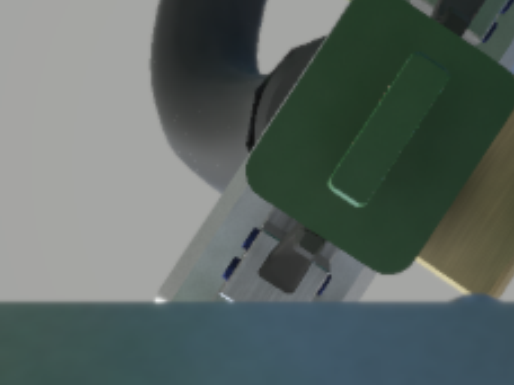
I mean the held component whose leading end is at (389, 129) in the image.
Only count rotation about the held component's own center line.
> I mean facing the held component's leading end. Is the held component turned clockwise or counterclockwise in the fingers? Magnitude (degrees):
0°
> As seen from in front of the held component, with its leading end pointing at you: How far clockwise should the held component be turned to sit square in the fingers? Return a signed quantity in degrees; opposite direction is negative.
0
